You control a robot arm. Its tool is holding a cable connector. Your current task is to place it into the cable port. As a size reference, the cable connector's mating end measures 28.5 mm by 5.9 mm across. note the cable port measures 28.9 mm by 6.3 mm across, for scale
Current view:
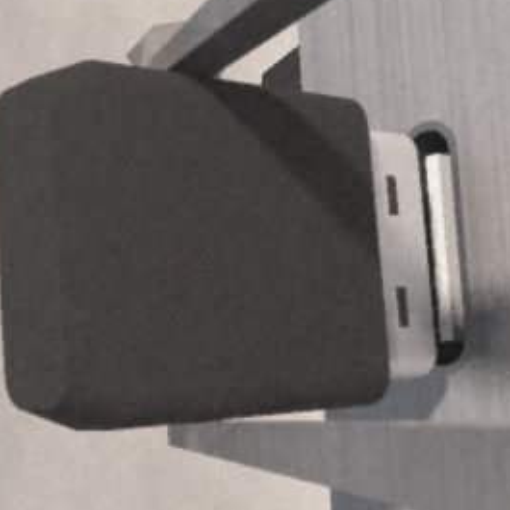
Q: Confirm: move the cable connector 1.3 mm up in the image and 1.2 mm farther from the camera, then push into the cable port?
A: Yes. It's already straight, so go ahead.
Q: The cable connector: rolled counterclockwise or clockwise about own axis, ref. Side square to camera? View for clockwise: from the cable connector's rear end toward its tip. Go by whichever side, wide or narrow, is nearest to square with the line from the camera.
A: Counterclockwise
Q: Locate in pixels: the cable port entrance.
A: (435, 246)
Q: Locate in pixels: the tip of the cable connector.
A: (406, 255)
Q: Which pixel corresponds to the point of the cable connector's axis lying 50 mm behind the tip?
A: (51, 246)
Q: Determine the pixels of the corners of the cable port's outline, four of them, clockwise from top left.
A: (404, 138), (447, 126), (467, 362), (423, 365)
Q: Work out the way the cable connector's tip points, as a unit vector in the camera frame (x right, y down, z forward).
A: [0.81, 0.00, 0.59]
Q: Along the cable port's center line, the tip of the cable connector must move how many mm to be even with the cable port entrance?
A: 6.6 mm
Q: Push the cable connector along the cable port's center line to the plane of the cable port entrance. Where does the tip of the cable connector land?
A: (442, 258)
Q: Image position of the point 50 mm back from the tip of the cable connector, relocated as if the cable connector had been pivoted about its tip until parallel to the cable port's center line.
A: (49, 227)
